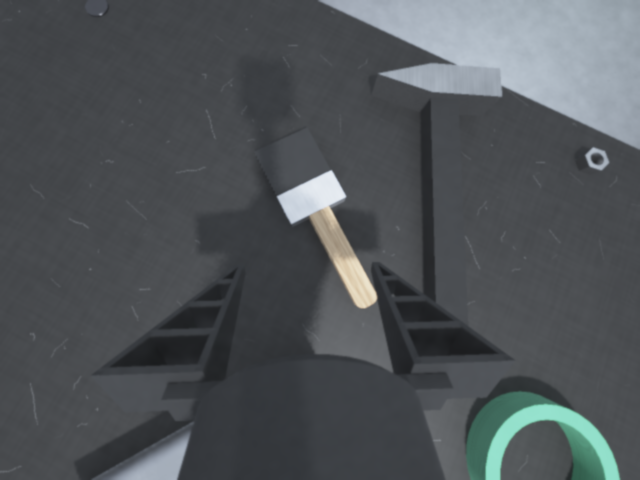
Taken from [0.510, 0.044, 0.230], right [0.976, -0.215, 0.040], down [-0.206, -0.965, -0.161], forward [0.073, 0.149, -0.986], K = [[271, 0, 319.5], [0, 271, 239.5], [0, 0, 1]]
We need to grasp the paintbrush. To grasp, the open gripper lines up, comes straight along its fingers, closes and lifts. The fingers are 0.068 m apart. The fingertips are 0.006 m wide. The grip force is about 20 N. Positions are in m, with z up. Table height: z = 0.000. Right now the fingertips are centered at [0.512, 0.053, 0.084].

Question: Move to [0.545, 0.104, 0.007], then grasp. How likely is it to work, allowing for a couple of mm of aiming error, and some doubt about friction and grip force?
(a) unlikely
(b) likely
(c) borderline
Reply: a

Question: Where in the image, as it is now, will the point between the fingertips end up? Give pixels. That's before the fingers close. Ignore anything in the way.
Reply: [333, 206]

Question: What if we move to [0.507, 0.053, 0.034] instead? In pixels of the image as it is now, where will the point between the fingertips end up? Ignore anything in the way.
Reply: [302, 273]

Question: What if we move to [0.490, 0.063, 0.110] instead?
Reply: [255, 252]
